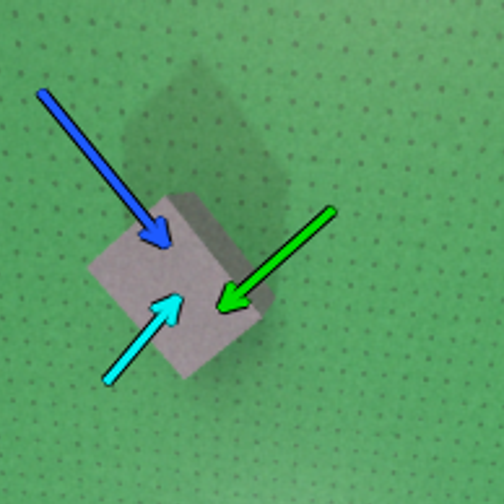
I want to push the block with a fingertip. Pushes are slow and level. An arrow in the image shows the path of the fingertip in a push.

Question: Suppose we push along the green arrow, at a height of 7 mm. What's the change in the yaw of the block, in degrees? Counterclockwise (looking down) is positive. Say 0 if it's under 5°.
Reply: -39
